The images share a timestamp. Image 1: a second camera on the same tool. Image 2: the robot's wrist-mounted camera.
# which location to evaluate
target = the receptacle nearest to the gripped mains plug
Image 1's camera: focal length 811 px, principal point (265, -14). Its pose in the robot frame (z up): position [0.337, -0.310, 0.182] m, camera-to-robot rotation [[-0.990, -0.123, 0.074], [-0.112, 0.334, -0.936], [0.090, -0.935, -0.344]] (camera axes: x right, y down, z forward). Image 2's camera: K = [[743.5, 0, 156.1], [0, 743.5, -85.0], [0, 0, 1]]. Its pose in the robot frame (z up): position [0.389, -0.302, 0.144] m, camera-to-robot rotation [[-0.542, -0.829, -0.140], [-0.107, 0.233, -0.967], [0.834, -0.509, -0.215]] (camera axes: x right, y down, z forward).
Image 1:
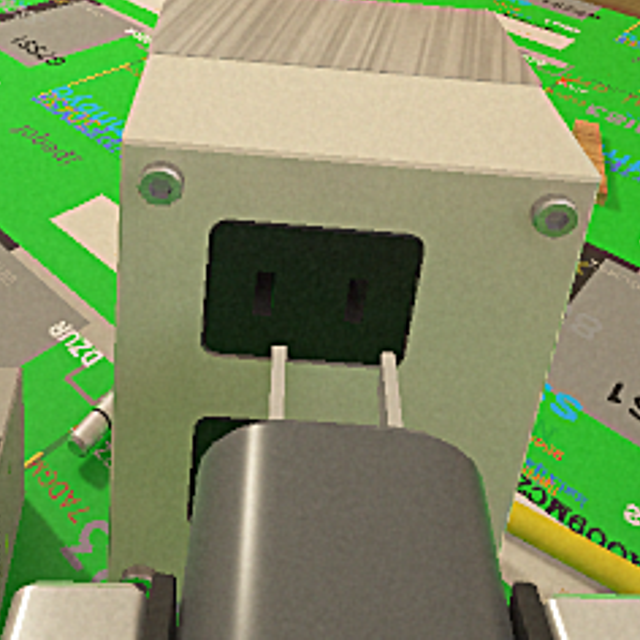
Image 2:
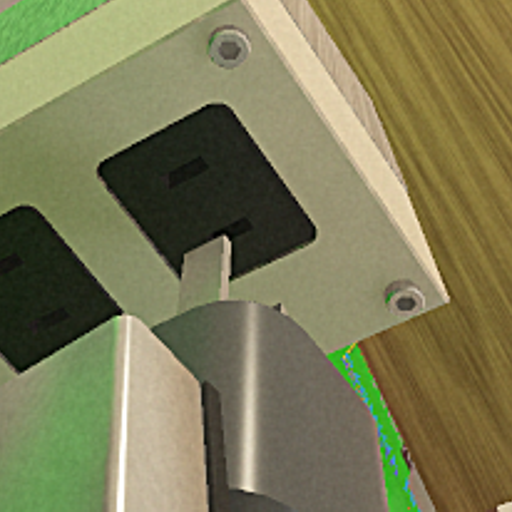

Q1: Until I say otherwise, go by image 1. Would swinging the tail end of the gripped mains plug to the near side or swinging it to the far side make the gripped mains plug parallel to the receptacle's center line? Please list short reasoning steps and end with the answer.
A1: If it were straight, the gripped mains plug would be seen about 45° from end-on
It's seen about 49° from end-on
Its tail end leans 49 - 45 = 4° to the far side, so its tip points to the near side
Answer: Near side
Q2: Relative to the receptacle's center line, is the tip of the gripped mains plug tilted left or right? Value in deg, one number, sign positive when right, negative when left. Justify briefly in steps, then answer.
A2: Tip at (332, 366)
20 mm back along its center line: (336, 540)
If it were straight, that would be at (346, 530)
The difference has a component of 11.4 px left
At about 10.4 px/mm, that's 11.4 / 10.4 = 1.1 mm
Its tail end leans asin(1.1 / 20) = 3° that way, so its tip points right
Answer: 3
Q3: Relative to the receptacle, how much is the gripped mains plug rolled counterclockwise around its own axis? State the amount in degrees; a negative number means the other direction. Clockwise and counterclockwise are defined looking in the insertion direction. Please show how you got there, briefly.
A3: Across its tip, its midline runs from (272, 362) to (391, 370)
Matched to the receptacle, that would run from (272, 359) to (391, 372)
So it's rolled about 3° counterclockwise
Answer: 3
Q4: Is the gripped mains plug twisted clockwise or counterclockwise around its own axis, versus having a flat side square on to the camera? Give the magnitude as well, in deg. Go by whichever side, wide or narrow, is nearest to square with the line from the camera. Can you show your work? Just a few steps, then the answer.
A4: Across its tip, its midline runs from (272, 362) to (391, 370)
Square to the camera, that would run from (272, 365) to (392, 366)
So it's rolled about 5° clockwise
Answer: Clockwise, 5°
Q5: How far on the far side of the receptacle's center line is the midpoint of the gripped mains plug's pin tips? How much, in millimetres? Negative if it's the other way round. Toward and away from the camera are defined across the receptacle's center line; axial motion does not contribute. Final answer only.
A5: -2.8
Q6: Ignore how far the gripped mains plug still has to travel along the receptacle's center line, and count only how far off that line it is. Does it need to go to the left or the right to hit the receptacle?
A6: left
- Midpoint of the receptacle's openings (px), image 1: (309, 297)
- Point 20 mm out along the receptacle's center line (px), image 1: (318, 420)
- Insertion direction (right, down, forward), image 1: [0.01, -0.34, 0.94]
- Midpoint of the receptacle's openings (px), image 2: (207, 203)
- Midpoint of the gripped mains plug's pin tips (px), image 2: (236, 280)
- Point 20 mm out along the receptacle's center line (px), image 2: (210, 313)
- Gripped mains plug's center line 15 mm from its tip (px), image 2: (231, 385)
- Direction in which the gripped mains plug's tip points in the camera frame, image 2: [0.14, -0.33, 0.94]
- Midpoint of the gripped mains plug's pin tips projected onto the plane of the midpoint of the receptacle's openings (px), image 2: (230, 201)
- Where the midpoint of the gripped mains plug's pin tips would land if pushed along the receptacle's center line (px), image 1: (324, 279)
